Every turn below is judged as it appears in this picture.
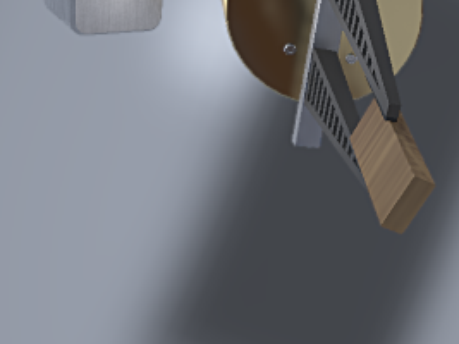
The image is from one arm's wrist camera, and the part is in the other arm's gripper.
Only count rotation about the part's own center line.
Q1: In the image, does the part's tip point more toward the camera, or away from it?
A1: toward
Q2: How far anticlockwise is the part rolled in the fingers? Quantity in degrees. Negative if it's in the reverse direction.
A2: -19
